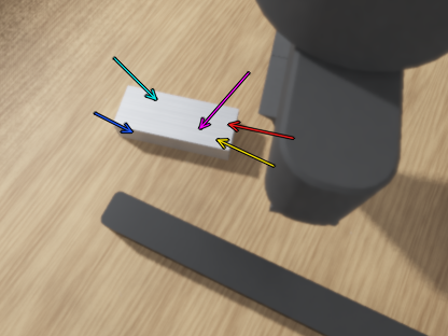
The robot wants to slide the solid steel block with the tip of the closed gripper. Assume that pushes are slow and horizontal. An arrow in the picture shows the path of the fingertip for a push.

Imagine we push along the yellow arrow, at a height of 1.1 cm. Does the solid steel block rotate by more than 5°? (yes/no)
no

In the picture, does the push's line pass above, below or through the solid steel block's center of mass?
Through it

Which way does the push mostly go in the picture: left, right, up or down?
left

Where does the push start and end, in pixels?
From (273, 166) to (218, 140)
